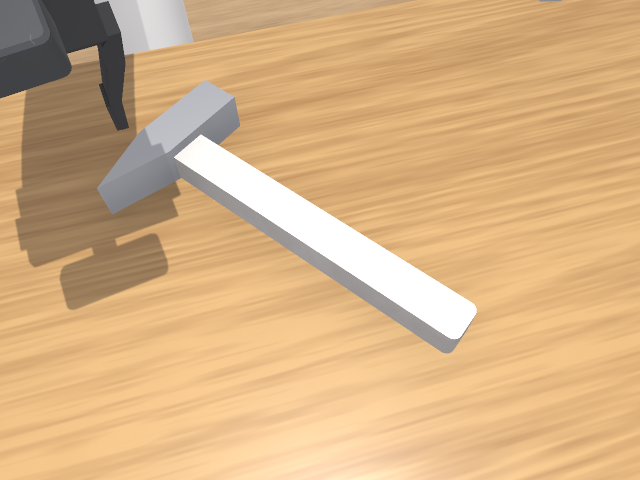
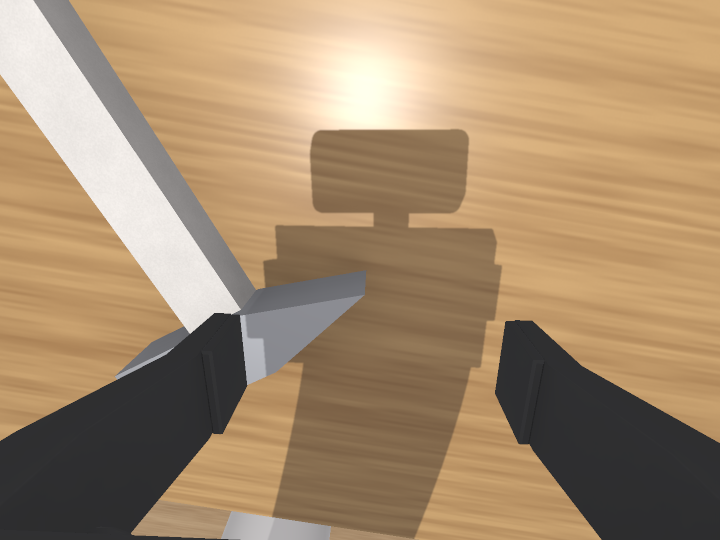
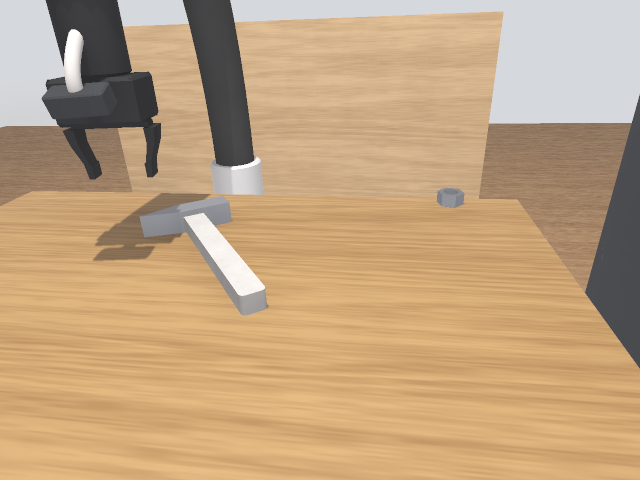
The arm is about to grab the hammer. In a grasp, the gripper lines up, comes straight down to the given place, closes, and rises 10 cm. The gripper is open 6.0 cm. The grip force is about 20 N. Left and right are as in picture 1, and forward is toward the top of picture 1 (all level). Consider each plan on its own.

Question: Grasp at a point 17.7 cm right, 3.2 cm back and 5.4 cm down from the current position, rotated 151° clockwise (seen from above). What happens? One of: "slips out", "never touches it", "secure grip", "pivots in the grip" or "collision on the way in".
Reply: never touches it

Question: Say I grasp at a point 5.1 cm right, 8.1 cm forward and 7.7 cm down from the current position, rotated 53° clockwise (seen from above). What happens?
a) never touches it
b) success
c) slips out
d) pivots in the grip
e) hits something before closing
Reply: b

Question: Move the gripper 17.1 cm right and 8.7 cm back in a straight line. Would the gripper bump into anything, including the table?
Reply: No
